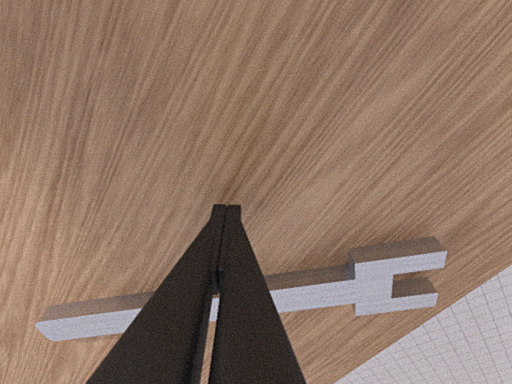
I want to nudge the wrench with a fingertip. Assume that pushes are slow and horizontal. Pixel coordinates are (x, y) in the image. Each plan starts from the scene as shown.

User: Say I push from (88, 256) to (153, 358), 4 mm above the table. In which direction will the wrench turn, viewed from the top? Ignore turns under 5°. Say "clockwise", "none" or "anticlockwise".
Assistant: anticlockwise

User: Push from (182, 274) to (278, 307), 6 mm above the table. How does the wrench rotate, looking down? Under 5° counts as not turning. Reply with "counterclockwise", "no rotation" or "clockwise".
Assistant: no rotation

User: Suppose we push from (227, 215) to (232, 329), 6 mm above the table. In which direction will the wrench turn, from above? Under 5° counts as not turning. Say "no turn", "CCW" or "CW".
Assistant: CCW

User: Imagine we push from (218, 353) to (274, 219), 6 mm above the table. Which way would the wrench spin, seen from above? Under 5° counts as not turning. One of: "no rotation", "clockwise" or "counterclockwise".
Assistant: clockwise

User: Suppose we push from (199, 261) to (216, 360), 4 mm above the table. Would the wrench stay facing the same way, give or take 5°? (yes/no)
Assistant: no

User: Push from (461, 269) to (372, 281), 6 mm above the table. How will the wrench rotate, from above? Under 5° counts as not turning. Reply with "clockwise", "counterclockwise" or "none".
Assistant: none

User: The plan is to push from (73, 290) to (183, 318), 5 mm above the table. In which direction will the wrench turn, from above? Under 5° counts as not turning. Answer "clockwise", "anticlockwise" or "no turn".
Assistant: anticlockwise
